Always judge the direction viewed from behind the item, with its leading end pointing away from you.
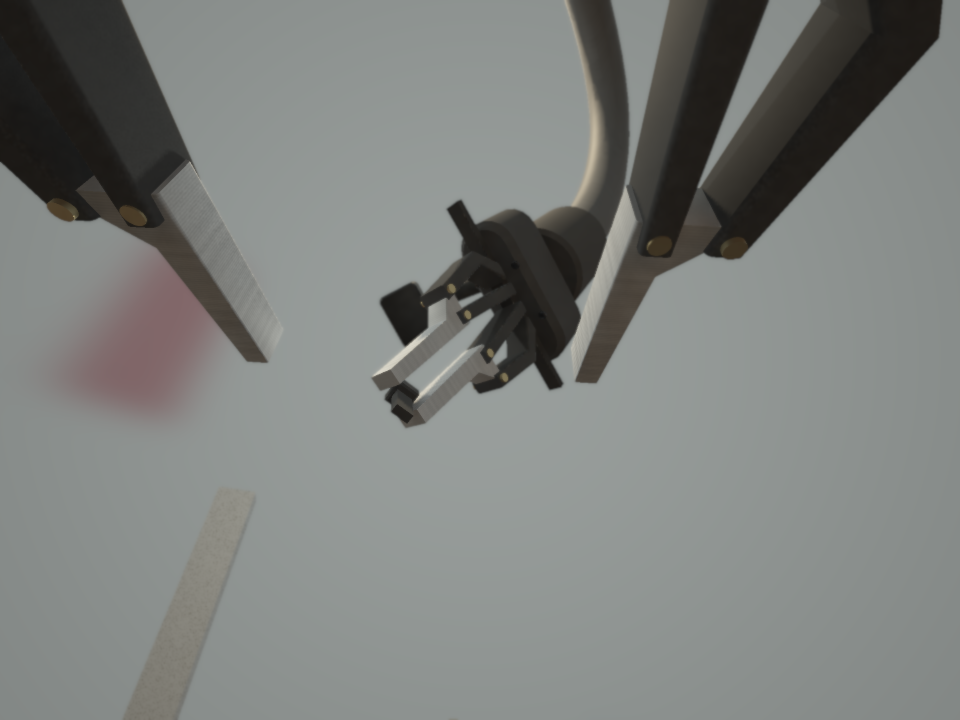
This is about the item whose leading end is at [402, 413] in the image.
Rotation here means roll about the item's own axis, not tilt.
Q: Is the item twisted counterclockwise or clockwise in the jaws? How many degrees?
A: clockwise, 20°
